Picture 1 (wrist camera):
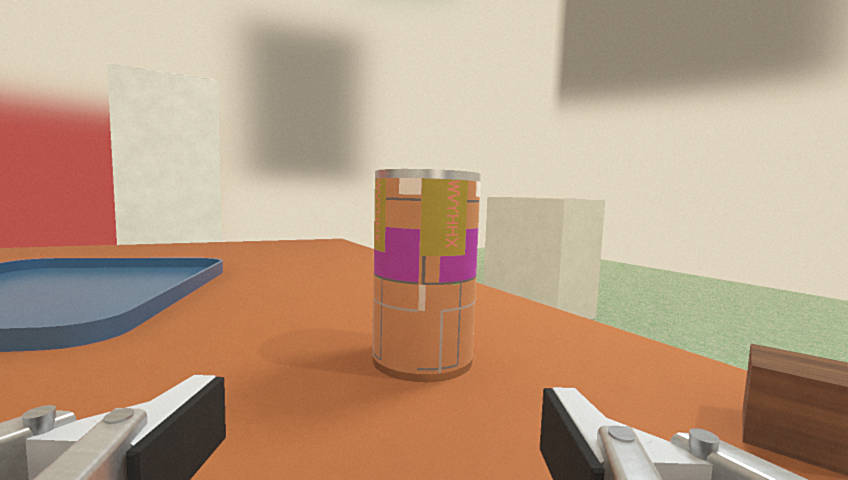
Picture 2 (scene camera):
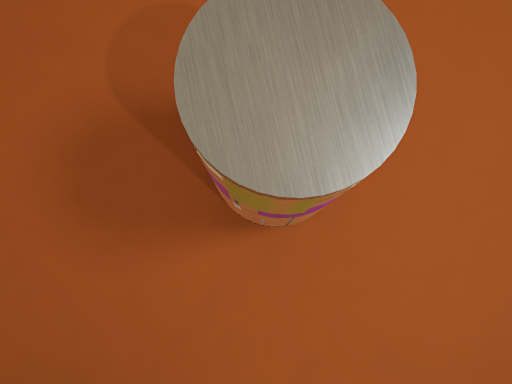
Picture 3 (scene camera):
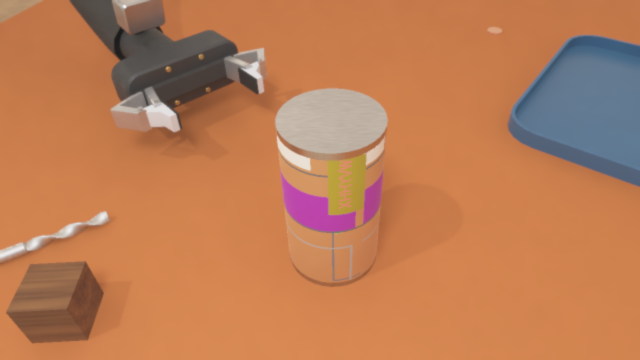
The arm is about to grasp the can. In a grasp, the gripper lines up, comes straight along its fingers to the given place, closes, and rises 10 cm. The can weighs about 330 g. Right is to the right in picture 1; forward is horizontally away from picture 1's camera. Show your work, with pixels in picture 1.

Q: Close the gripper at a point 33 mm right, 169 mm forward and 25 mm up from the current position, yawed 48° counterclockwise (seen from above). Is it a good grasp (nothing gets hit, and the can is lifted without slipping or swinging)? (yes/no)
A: Open fingertips: [419, 245] and [490, 237]
Their height above the table: 78 mm
Way in: a finger hits the can at [443, 262].
Answer: no
